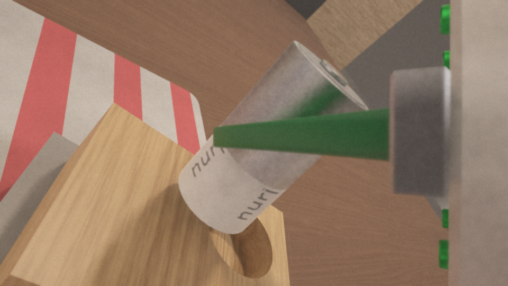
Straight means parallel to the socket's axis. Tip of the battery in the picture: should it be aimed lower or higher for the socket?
higher
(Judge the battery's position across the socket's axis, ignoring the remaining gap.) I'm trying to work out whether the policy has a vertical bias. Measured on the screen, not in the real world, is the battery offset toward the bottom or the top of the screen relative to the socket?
Top
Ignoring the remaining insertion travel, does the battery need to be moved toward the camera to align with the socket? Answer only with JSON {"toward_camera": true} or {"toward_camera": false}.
{"toward_camera": false}
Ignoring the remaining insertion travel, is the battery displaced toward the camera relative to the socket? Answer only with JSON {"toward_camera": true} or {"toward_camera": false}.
{"toward_camera": true}
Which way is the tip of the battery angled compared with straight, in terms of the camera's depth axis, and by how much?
Toward the camera, 4°
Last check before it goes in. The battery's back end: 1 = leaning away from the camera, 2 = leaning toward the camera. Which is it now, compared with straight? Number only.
1
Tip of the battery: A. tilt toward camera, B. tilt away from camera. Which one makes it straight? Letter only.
B
